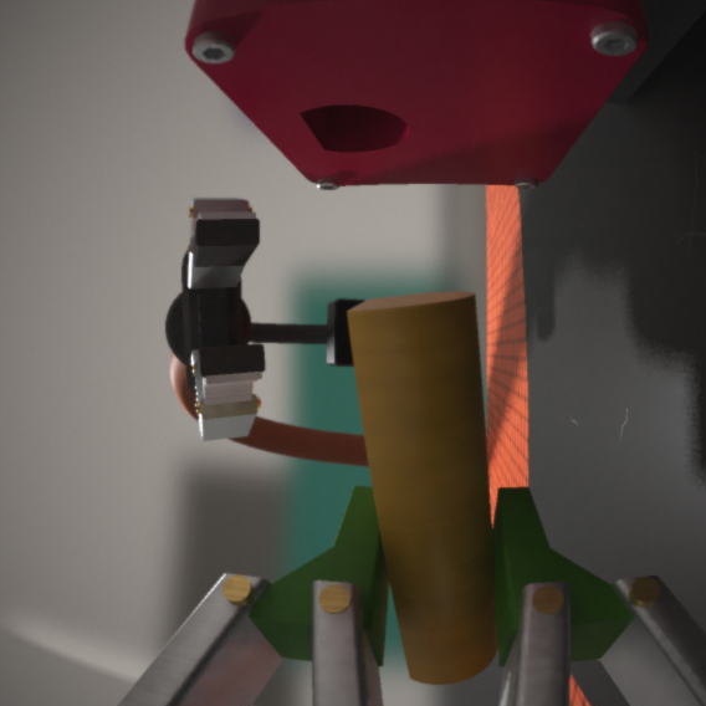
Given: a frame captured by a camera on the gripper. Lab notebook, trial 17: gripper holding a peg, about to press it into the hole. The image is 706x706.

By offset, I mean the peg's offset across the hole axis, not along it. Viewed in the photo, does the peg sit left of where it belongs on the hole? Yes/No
No

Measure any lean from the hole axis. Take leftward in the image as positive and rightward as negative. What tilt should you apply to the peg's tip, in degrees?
-6.7°

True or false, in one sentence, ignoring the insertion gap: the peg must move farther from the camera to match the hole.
True, it must move farther from the camera.

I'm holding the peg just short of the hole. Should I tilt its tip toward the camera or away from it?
Away from the camera.

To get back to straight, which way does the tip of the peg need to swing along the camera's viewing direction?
Away from the camera

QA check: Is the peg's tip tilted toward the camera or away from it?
The tip is tilted 6.8° toward the camera.
